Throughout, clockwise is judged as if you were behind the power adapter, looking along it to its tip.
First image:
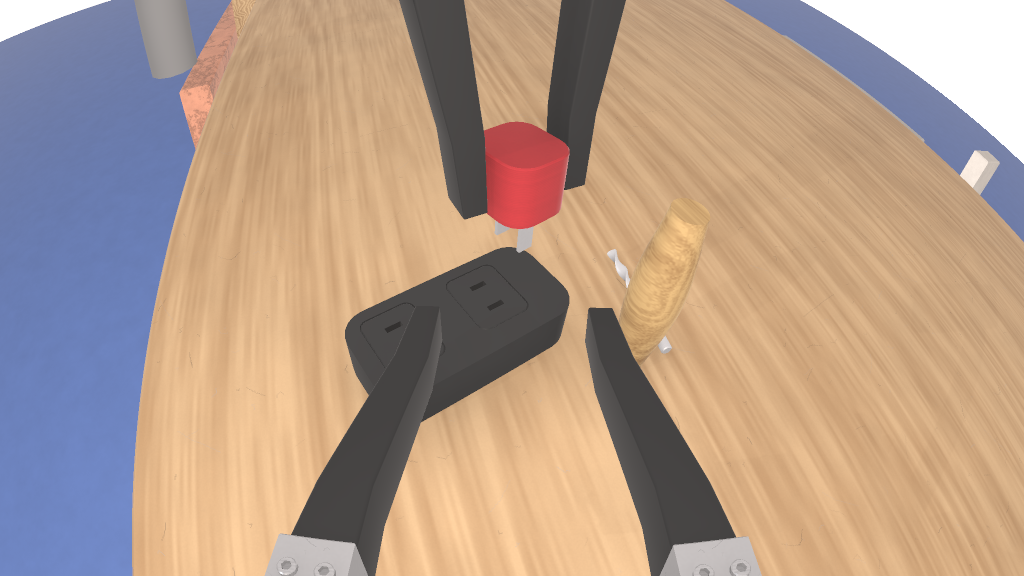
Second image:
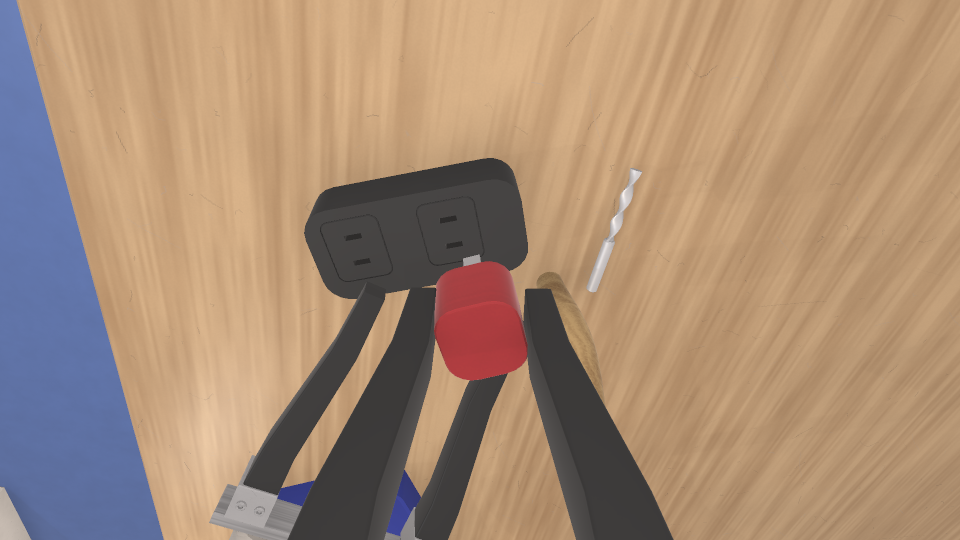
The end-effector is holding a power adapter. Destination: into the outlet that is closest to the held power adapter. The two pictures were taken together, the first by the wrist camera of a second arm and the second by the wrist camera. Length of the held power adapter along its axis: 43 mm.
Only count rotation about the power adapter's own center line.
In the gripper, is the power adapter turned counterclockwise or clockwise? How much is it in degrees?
Counterclockwise, 15°
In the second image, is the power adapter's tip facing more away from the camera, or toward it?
Away
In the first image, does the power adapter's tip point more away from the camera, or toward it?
Away
